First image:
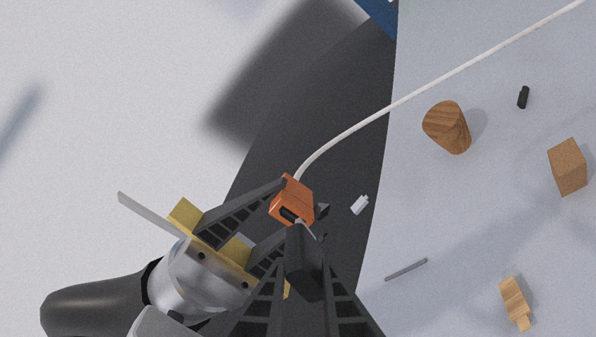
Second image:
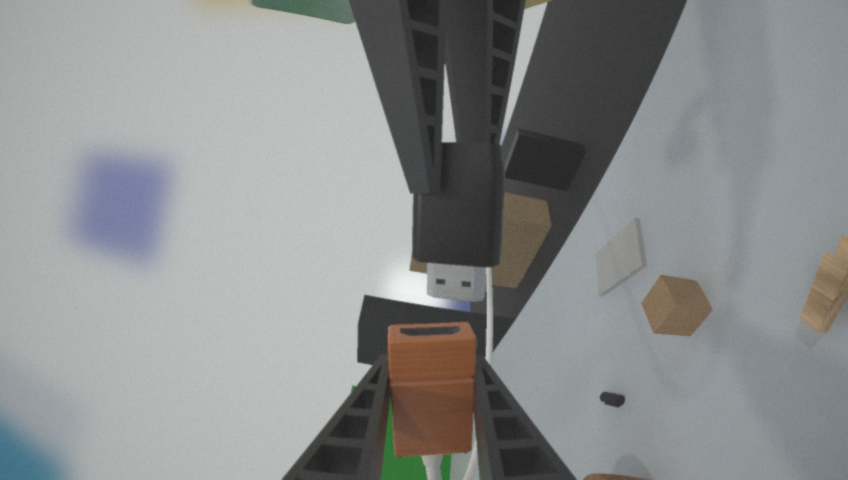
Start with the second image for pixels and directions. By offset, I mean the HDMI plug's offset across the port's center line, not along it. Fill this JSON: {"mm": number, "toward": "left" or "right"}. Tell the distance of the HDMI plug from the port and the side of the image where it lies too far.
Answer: {"mm": 5.8, "toward": "right"}
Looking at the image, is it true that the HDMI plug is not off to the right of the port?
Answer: No
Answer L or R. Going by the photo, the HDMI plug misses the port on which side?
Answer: R
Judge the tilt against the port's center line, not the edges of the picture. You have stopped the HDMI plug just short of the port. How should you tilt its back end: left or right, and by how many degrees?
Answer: Left, 2°
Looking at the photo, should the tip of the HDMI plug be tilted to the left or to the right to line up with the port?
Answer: To the right.
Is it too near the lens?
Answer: No
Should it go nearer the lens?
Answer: Yes
